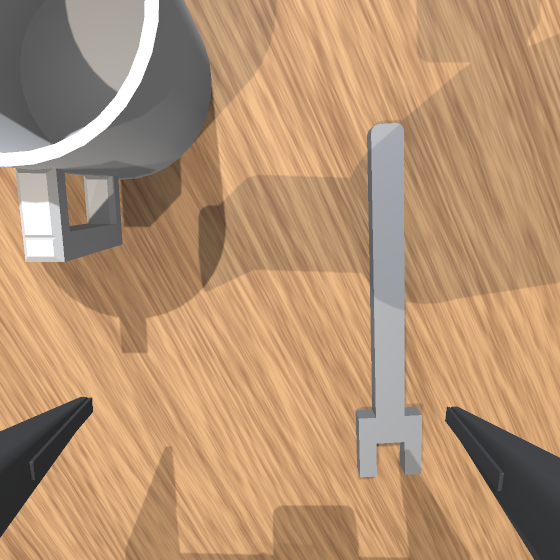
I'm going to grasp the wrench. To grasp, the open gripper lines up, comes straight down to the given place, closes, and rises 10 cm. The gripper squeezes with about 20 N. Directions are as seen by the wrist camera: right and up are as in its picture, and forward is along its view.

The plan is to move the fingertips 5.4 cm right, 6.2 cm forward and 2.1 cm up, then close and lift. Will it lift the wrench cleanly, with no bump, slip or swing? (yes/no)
no
